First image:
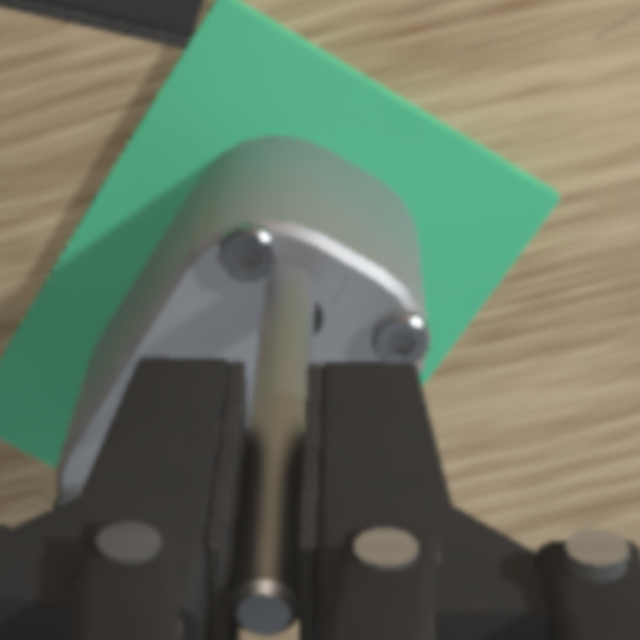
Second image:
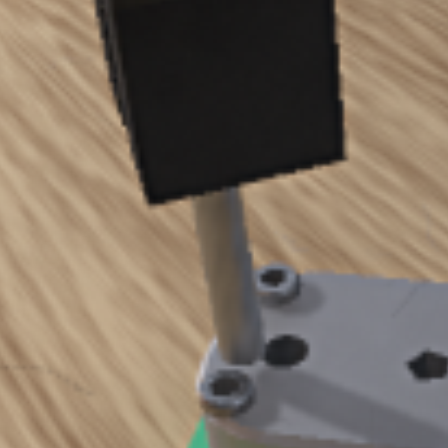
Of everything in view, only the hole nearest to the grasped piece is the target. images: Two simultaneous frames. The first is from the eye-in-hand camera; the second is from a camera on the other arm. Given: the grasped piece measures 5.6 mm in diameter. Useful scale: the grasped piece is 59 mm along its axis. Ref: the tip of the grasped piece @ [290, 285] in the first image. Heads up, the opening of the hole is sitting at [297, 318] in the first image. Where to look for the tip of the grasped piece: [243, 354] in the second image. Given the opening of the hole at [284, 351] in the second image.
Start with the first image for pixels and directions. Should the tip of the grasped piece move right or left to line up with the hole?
right
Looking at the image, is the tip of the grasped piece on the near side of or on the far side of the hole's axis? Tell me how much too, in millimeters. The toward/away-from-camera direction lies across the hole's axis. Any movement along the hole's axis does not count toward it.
near side, 5.0 mm
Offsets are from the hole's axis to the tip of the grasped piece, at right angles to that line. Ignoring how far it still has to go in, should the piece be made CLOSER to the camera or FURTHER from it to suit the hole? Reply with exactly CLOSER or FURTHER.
FURTHER
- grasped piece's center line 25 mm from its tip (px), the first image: [280, 398]
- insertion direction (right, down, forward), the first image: [-0.05, -0.37, 0.93]
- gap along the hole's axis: 1.8 mm
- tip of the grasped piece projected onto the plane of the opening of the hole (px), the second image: [245, 366]
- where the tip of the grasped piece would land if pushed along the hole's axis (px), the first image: [290, 278]
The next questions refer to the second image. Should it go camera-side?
No.
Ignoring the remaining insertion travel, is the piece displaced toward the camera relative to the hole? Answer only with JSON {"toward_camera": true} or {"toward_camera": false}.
{"toward_camera": true}
